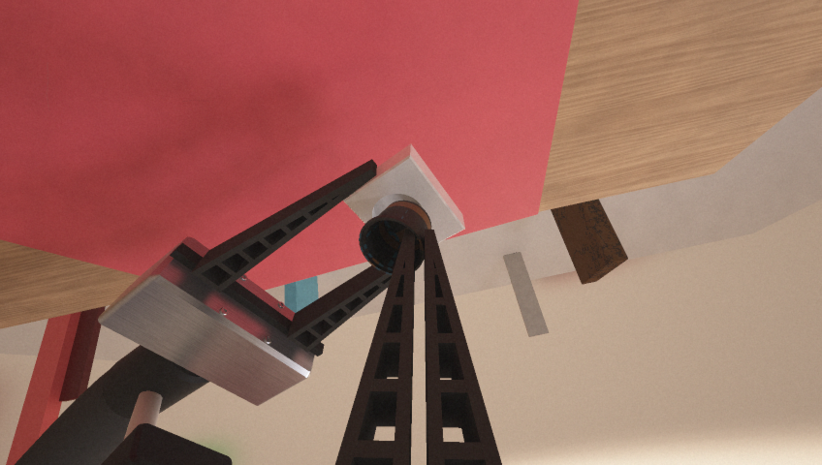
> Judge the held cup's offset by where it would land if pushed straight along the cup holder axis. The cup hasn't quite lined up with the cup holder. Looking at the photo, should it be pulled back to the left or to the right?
It should be pulled back to the left.

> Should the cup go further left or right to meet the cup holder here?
left

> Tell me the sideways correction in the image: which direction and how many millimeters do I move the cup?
Left, 4.8 mm

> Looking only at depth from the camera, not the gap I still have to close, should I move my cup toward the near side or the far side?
Toward the far side.

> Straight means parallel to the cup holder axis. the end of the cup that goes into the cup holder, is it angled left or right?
right
